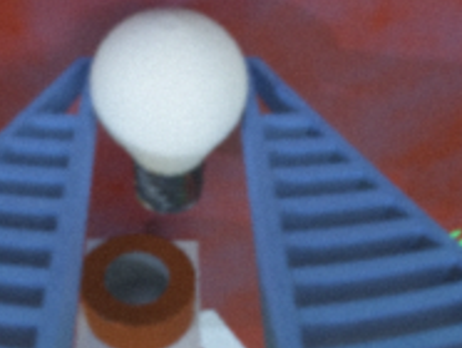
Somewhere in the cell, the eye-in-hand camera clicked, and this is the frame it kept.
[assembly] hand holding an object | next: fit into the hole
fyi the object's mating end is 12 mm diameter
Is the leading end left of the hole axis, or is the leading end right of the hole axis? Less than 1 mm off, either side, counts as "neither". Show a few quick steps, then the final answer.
Leading end at (168, 189), hole at (136, 278)
Gap along the axis ≈ 26.5 mm
Pushed straight in, it lands at (169, 264)
Its miss has a component of 33.4 px right
Scale that way ≈ 5.02 px/mm
Offset = 33.4 / 5.02 = 6.7 mm
=> right
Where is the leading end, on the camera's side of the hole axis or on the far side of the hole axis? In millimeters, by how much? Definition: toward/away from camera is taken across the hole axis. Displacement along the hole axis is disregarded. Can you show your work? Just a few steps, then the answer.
Leading end at (168, 189), hole at (136, 278)
Gap along the axis ≈ 26.5 mm
Pushed straight in, it lands at (169, 264)
Its miss has a component of 12.9 px away from the camera
Scale that way ≈ 3.99 px/mm
Offset = 12.9 / 3.99 = 3.2 mm
=> 3.2 mm to the far side
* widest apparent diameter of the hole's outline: 65 px
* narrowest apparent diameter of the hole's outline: 52 px
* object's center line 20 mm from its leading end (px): (168, 112)
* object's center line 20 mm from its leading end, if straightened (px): (168, 112)
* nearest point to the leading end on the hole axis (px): (130, 205)
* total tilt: 0°
